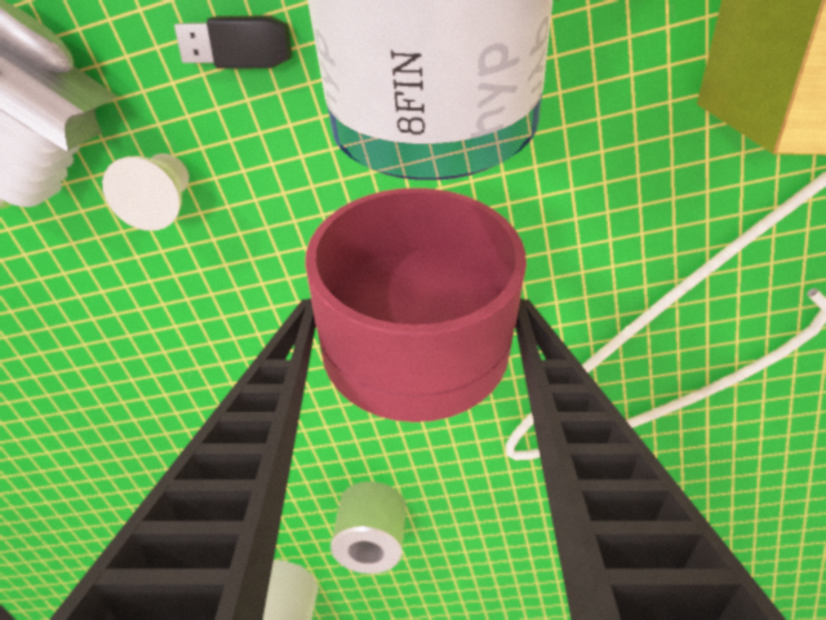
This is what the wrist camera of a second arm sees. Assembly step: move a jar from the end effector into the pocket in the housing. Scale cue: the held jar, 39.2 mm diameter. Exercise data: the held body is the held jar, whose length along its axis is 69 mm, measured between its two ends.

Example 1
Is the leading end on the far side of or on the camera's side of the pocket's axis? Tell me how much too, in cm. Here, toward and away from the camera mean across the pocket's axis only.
0.06 cm to the camera's side
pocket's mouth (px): (415, 250)
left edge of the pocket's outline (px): (316, 249)
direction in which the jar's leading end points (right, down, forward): [0.06, 0.68, 0.73]
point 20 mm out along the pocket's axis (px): (415, 177)
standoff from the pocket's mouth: 3.18 cm
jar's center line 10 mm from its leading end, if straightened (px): (435, 76)
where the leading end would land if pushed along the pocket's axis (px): (431, 252)
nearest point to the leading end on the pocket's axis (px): (415, 125)
